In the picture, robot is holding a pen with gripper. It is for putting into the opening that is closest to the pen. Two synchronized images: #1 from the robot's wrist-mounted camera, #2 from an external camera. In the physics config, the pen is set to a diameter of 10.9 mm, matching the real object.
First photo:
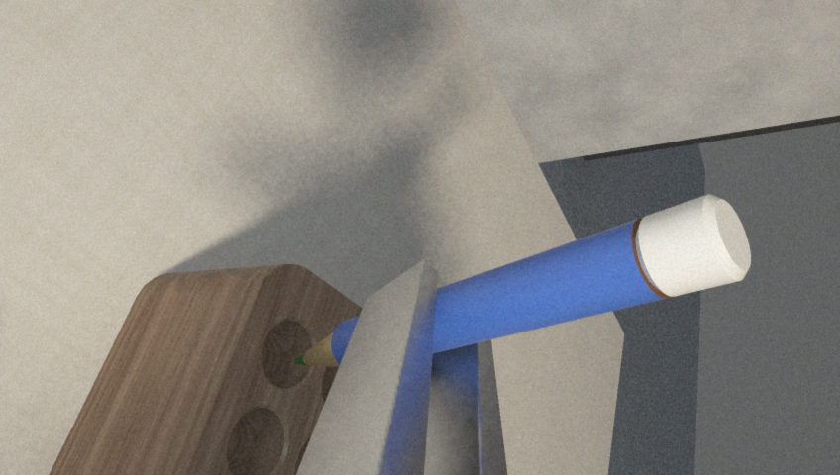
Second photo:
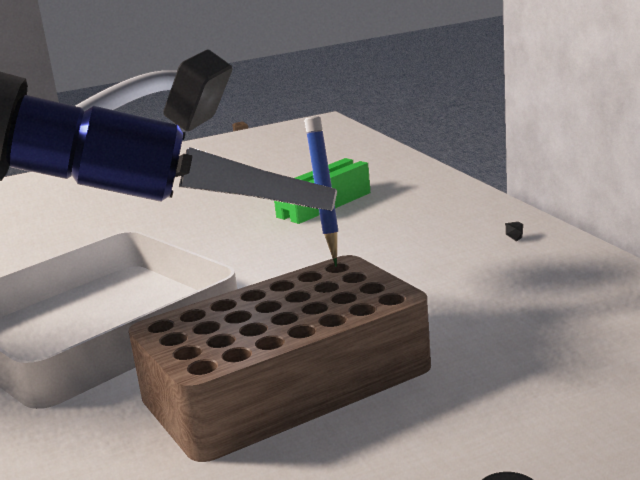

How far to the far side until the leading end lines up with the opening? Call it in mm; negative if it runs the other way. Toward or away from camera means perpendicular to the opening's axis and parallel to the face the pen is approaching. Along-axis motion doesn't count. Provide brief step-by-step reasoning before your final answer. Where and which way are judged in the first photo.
The first photo: leading end at (296, 361), opening at (290, 354)
The second photo: leading end at (336, 266), opening at (337, 267)
Let g be the gap along the axis, d the offset away from the first photo's camera, and s the offset downward in the first photo
s ≈ 1.7 mm
In the first photo it looks 1.4 mm out along the axis: 0.69 g + 0.72 d - 0.01 s = 1.4
In the second photo it looks 0.8 mm out along the axis: 0.91 g - 0.27 d - 0.3 s = 0.8
Solving: g = 1.6 mm, d = 0.5 mm
=> -0.5
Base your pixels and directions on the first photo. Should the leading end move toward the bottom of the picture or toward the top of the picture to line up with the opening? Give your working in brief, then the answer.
Leading end at (296, 361), opening at (290, 354)
Gap along the axis ≈ 1.6 mm
Pushed straight in, it lands at (291, 361)
Its miss has a component of 7.3 px toward the bottom of the picture
Scale that way ≈ 4.29 px/mm
Offset = 7.3 / 4.29 = 1.7 mm
=> Up
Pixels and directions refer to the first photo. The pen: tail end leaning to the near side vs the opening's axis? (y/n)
Yes
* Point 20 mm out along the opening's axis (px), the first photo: (355, 357)
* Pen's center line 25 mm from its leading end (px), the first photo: (358, 343)
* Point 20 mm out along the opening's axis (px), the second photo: (334, 240)
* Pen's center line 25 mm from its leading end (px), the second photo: (330, 229)
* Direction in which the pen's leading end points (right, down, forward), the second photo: [0.16, 0.98, 0.09]
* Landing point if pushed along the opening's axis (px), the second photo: (336, 268)
